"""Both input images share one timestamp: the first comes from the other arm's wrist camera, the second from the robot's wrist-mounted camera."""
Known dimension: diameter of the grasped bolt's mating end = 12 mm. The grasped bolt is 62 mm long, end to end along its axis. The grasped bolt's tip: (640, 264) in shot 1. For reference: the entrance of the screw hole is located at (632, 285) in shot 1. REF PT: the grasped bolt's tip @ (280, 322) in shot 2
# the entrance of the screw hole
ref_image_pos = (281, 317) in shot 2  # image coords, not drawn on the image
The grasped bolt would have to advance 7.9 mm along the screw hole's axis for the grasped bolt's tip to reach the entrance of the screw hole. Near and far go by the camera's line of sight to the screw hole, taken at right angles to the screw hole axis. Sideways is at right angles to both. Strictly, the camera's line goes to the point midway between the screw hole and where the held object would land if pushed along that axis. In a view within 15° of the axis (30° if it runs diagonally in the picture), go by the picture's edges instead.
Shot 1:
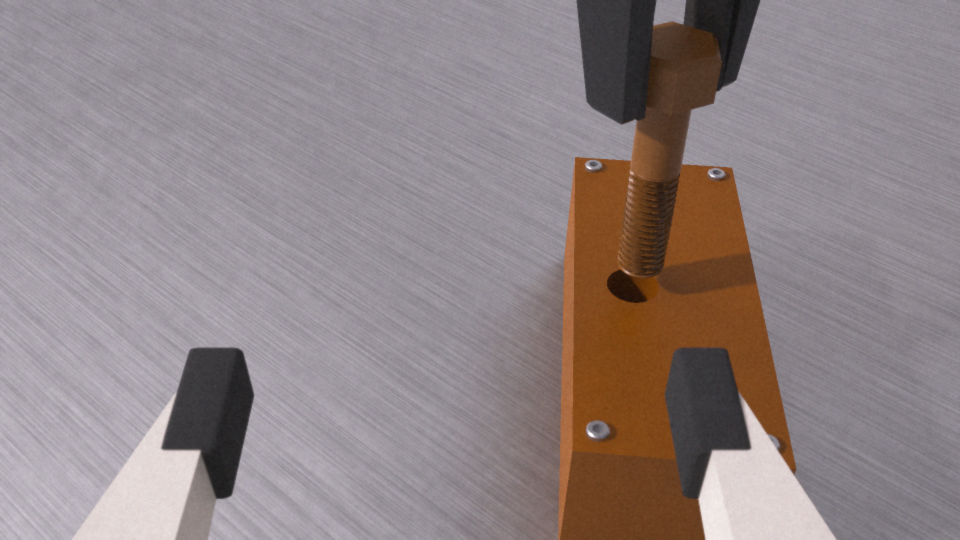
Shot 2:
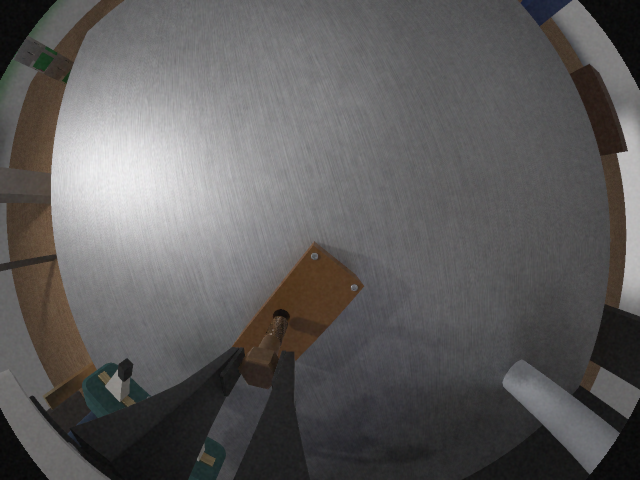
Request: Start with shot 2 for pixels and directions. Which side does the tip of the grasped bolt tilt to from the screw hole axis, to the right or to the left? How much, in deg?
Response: right, 1 deg
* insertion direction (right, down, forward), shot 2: [0.00, -0.09, 1.00]
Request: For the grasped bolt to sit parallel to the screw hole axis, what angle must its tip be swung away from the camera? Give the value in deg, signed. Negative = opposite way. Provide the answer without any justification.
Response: 1
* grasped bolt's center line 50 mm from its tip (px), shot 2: (263, 361)
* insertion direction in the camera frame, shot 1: [-0.03, 0.76, 0.65]
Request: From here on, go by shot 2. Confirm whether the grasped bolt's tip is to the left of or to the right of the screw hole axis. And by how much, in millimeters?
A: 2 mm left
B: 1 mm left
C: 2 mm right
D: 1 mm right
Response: D
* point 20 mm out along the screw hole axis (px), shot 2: (276, 328)
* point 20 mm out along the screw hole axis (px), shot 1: (643, 224)
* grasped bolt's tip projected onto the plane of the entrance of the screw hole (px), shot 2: (281, 318)
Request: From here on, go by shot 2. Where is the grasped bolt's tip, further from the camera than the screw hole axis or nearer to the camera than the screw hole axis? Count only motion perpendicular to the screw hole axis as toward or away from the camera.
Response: further
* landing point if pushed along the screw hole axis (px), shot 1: (636, 287)
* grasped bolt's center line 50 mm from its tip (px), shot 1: (667, 92)
